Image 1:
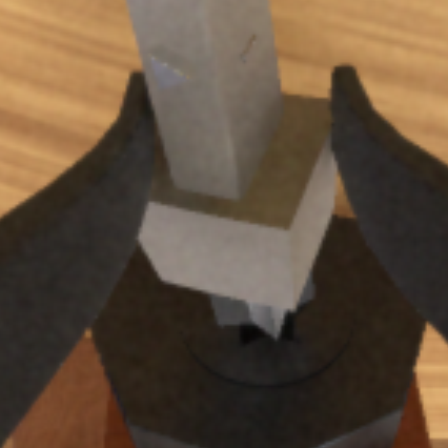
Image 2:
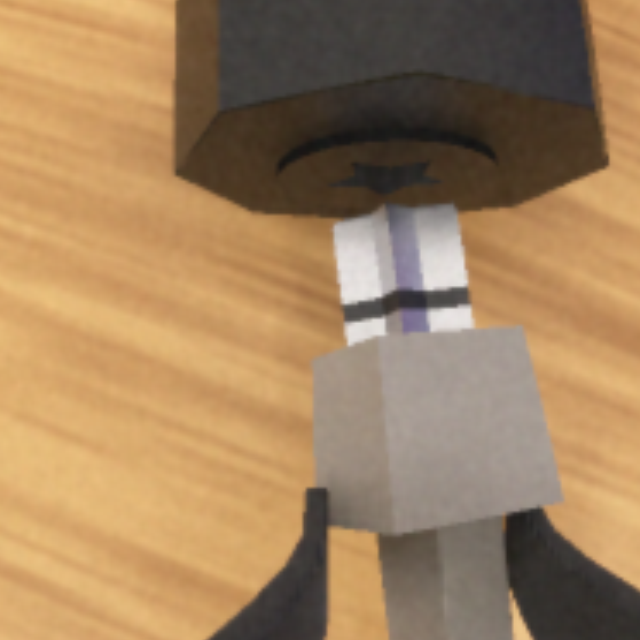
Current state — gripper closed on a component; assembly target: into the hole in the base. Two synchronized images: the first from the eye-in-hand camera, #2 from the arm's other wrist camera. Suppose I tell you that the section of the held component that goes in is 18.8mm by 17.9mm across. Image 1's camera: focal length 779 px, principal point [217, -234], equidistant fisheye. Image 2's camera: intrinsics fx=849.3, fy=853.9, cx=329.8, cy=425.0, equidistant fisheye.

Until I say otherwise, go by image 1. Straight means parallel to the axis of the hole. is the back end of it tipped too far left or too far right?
left

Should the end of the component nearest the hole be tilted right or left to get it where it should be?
left

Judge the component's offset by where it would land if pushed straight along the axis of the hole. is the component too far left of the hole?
yes

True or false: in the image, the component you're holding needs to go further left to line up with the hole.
False

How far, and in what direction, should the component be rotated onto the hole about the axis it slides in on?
22 degrees counterclockwise

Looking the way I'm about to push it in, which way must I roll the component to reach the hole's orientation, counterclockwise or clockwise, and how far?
Counterclockwise, 22°.

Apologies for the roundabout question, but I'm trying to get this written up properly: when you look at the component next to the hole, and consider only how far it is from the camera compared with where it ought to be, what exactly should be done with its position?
Move it farther from the camera

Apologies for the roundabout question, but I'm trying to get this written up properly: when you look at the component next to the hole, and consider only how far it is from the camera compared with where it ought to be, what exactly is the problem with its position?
It's too close to the camera
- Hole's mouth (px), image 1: [267, 312]
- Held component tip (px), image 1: [262, 301]
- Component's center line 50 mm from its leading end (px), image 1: [226, 125]
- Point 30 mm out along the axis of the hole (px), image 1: [264, 224]
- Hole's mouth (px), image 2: [387, 178]
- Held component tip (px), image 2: [396, 217]
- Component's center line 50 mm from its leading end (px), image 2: [438, 547]
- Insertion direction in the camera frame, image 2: [-0.04, -1.00, 0.02]
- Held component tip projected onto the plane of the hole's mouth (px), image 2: [393, 175]
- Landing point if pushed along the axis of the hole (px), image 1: [263, 319]
